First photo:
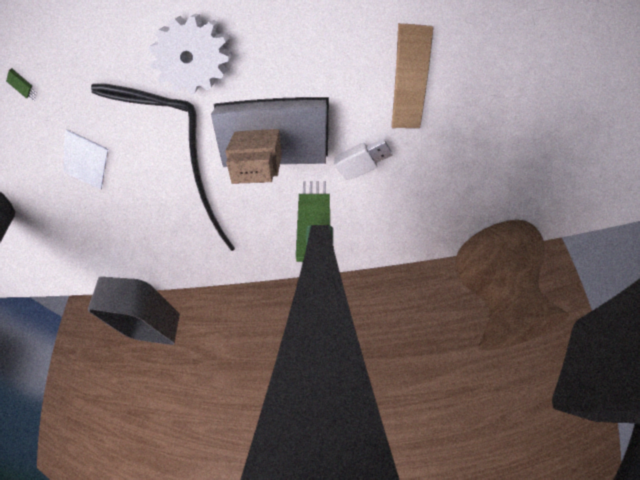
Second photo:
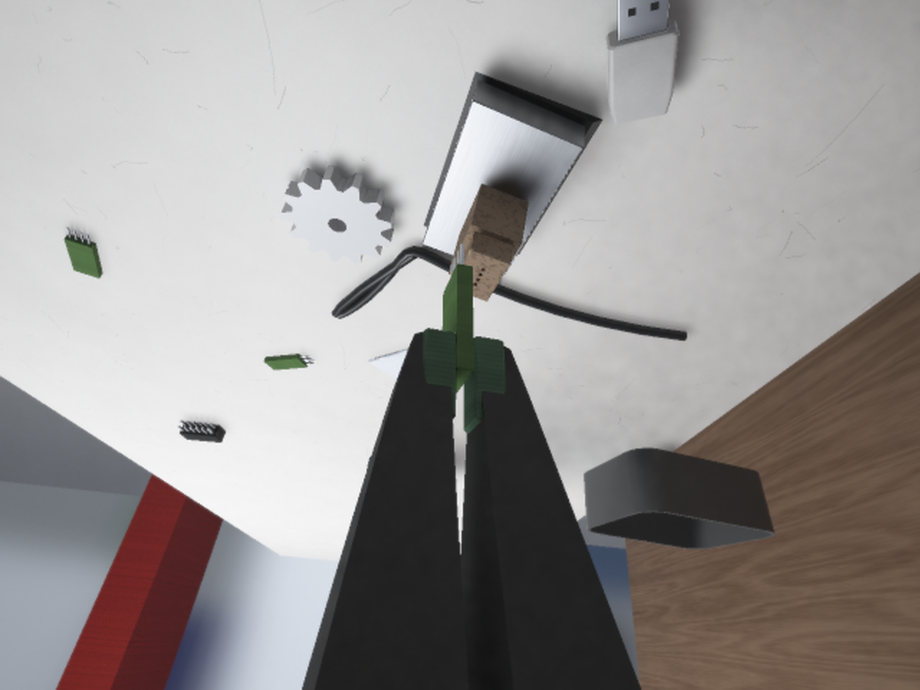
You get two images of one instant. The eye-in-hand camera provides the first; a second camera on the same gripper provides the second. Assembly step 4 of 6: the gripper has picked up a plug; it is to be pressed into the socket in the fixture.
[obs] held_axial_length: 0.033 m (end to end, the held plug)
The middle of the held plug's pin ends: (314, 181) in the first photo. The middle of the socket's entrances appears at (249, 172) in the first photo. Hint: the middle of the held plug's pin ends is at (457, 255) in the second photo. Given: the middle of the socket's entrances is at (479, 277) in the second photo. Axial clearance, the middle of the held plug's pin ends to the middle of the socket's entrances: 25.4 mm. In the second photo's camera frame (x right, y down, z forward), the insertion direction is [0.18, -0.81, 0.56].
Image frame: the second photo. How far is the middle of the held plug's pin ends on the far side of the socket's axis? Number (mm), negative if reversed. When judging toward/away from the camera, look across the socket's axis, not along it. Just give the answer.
-33.3
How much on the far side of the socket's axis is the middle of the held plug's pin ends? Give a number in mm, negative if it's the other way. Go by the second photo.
-33.3
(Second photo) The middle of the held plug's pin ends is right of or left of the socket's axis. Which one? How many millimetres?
Left, 7.2 mm
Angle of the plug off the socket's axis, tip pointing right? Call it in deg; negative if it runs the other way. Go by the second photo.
-11.0
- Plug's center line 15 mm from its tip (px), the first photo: (314, 213)
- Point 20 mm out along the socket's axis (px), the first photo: (241, 199)
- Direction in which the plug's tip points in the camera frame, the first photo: [0.00, -0.86, 0.51]
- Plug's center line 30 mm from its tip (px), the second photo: (456, 368)
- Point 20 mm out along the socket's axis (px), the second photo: (468, 325)
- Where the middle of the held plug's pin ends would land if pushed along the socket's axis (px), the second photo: (475, 188)
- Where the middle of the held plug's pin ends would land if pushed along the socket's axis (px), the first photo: (314, 148)
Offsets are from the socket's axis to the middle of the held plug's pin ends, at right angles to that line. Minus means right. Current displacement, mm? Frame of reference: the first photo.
-28.0 mm
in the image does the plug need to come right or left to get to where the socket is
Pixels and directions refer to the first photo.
left
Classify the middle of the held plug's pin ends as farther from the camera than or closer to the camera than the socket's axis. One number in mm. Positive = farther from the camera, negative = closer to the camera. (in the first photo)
-19.5
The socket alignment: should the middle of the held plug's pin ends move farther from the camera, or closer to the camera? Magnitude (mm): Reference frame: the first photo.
Farther, 19.5 mm
